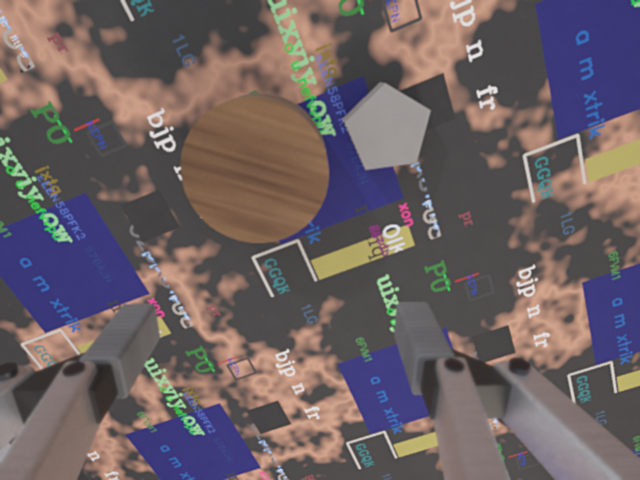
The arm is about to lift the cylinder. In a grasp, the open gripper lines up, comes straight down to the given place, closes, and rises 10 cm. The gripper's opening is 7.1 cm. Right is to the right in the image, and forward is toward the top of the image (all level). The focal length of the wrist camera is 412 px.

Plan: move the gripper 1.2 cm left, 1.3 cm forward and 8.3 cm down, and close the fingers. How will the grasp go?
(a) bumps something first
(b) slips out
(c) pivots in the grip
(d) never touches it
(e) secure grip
e
